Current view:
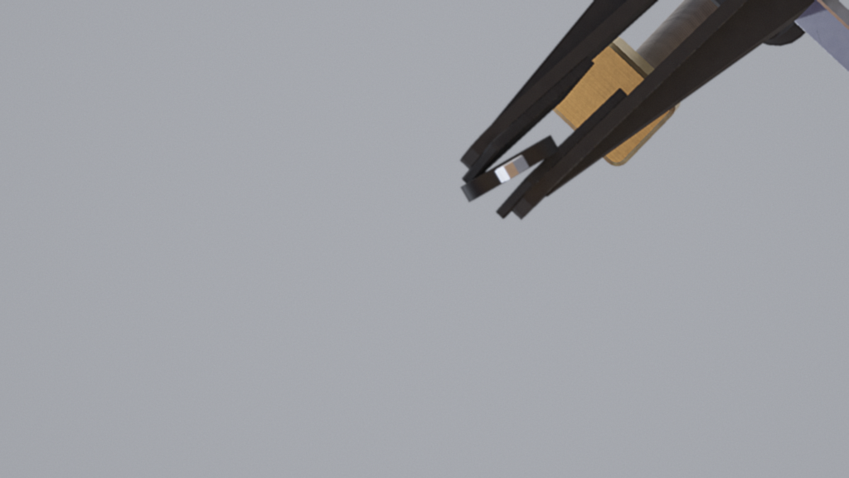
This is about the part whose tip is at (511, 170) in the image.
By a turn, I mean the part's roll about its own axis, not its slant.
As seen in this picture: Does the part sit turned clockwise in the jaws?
Yes
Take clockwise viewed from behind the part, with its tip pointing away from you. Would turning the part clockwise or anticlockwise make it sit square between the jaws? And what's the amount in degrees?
16 deg clockwise
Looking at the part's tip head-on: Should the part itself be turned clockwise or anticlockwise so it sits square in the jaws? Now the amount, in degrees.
16 deg anticlockwise
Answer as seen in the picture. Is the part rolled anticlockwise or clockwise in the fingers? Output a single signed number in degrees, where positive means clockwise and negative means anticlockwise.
16
